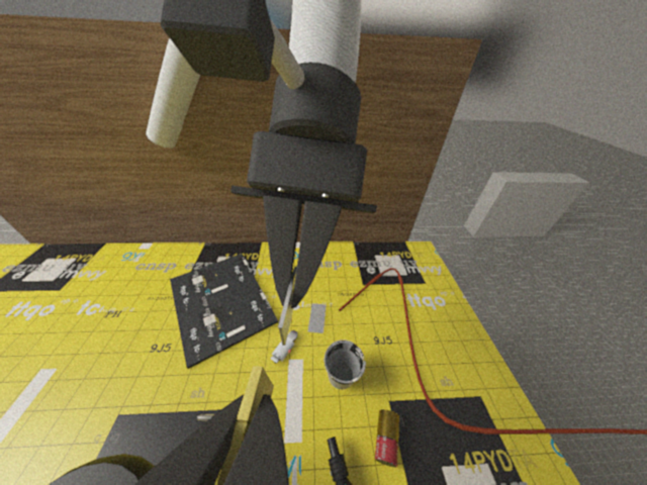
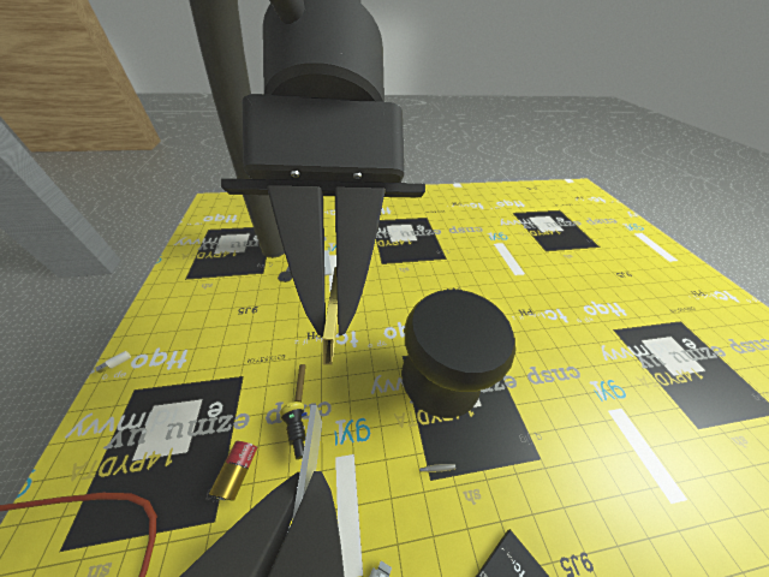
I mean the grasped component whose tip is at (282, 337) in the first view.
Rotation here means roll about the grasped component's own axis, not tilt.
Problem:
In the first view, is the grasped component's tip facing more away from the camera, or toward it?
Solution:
Toward
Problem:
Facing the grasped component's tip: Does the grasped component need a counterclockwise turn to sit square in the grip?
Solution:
No
